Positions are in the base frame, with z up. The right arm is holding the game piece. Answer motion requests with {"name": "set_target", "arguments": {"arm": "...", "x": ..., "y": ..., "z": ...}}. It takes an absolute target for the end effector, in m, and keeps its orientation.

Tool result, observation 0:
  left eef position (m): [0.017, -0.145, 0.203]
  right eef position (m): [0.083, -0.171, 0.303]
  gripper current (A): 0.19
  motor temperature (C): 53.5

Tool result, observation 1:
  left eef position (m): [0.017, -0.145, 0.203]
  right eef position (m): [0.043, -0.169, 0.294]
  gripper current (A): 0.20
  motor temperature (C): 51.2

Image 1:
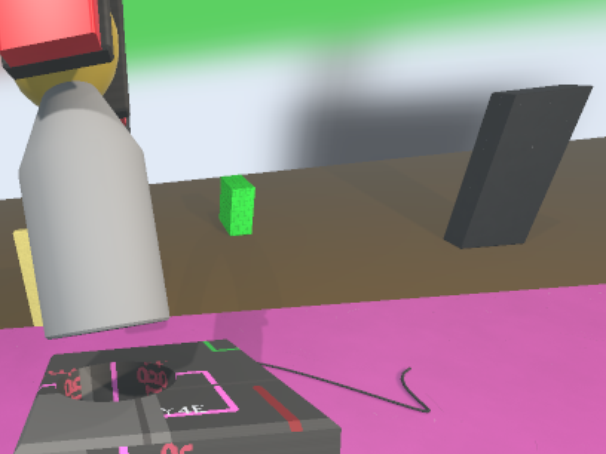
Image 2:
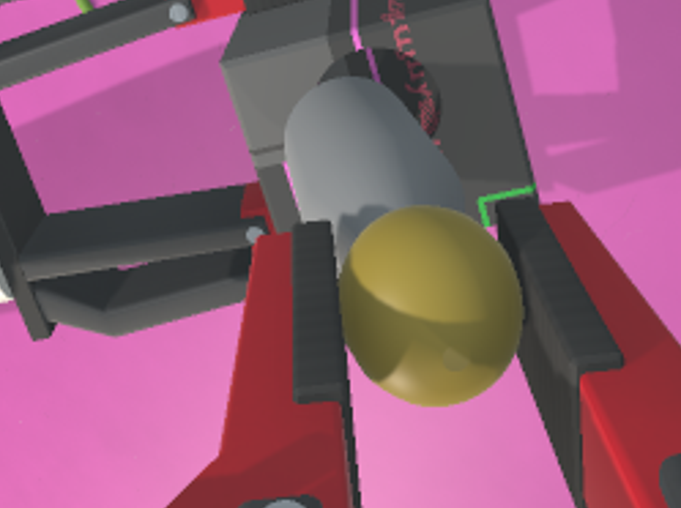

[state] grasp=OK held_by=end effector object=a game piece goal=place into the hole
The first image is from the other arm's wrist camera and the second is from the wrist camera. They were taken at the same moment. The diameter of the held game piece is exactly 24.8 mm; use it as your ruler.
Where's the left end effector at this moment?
[0.017, -0.145, 0.203]

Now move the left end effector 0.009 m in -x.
{"name": "set_target", "arguments": {"arm": "left", "x": 0.008, "y": -0.145, "z": 0.203}}
